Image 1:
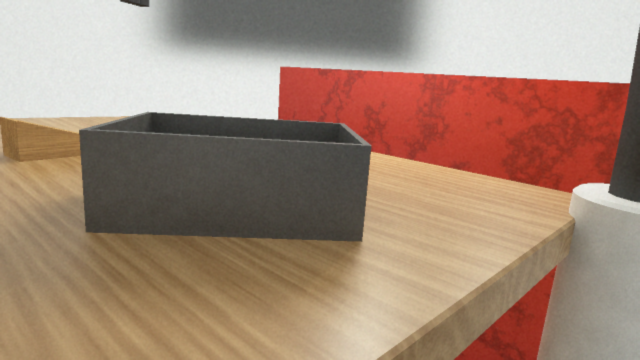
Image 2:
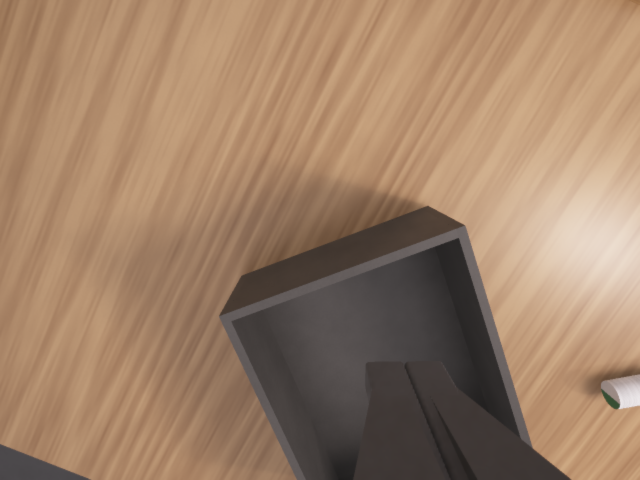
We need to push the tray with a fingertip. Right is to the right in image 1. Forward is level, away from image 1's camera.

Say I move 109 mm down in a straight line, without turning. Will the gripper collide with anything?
Yes.
